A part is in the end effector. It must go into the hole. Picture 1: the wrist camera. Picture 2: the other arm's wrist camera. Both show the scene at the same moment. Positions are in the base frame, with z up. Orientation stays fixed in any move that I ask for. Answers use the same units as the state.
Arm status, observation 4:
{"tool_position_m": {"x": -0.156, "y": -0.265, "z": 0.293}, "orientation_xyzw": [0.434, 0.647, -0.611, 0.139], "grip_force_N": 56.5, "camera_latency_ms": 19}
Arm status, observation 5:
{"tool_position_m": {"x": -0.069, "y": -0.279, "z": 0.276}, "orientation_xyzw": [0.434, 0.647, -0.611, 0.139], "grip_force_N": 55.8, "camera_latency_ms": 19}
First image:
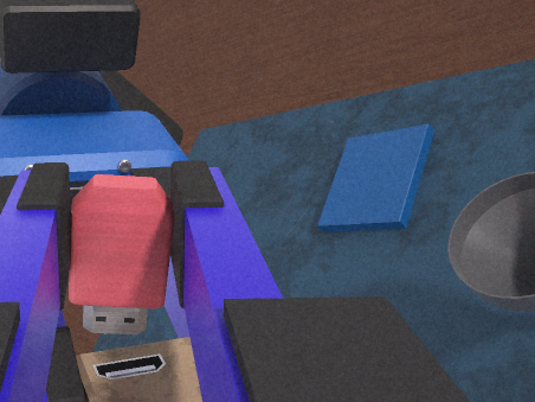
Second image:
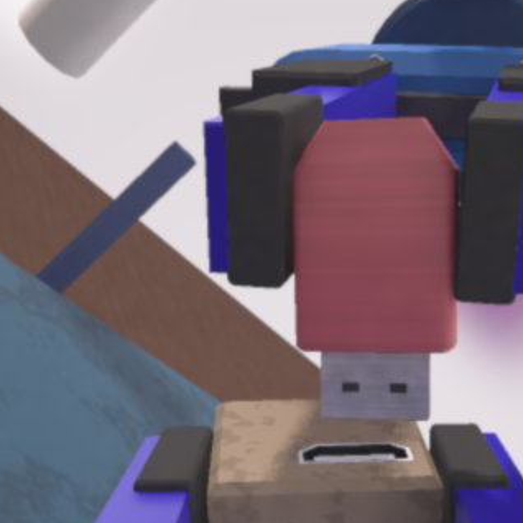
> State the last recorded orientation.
[0.434, 0.647, -0.611, 0.139]
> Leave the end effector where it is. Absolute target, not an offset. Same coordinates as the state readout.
{"x": -0.069, "y": -0.279, "z": 0.276}
